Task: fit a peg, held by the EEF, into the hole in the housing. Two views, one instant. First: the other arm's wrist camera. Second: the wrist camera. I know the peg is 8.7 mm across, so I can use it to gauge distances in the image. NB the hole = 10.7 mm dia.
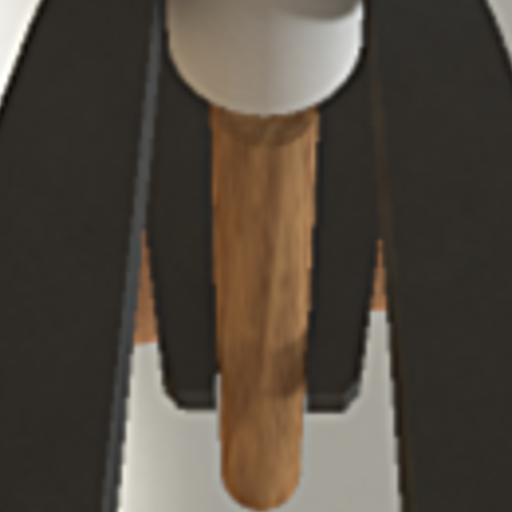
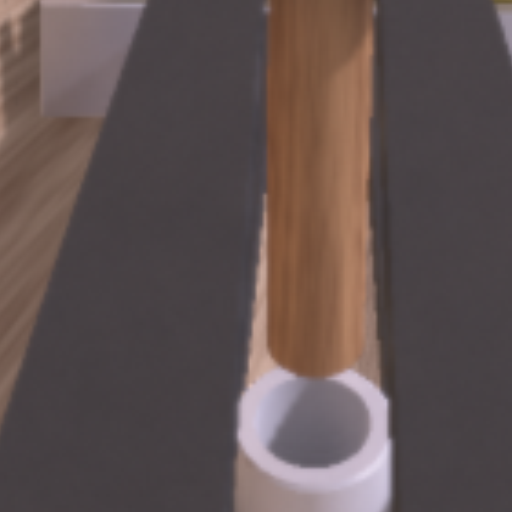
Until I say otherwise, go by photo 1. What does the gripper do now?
It's lined up and straight, so slide it straight in.
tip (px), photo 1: [264, 96]
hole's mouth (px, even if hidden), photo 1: [264, 34]
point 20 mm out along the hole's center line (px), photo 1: [262, 174]
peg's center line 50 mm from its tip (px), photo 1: [261, 383]
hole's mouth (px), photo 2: [312, 420]
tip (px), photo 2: [314, 346]
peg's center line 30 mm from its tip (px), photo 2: [319, 59]
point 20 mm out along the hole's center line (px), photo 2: [315, 240]
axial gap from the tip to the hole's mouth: 8.4 mm
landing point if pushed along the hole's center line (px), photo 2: [313, 420]
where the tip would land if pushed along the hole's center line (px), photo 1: [265, 34]
